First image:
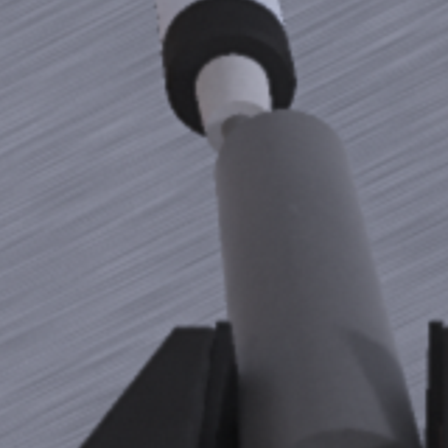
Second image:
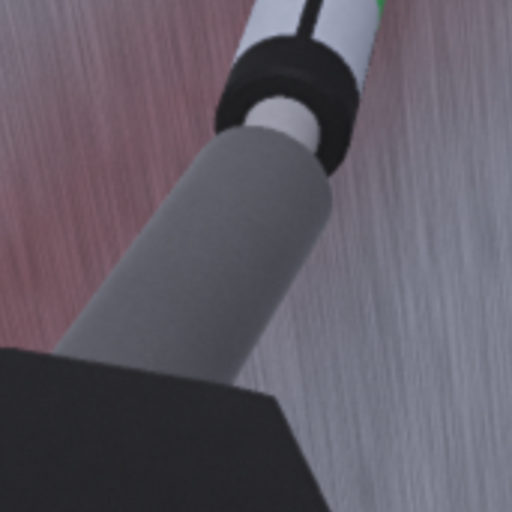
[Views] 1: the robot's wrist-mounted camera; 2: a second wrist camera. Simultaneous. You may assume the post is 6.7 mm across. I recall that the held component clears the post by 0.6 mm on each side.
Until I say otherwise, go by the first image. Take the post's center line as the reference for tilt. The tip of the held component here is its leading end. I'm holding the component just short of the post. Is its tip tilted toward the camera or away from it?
Away from the camera.
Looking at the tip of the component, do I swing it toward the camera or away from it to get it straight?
Toward
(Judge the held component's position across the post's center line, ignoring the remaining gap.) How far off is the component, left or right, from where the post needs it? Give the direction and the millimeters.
3 mm right
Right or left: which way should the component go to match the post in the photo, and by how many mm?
Left, 3 mm
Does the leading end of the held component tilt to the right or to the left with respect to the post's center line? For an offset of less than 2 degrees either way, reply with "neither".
neither
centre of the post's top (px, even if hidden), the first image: (244, 160)
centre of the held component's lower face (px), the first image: (282, 172)
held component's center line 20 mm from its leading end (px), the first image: (299, 267)
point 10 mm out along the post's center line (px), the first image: (255, 220)
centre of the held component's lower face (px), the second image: (262, 191)
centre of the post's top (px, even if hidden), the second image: (259, 206)
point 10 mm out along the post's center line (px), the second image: (240, 266)
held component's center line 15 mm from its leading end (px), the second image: (204, 278)
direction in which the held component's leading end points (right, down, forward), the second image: [0.29, -0.51, 0.81]
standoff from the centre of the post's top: 3 mm
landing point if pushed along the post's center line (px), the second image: (267, 174)
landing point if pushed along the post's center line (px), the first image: (279, 155)
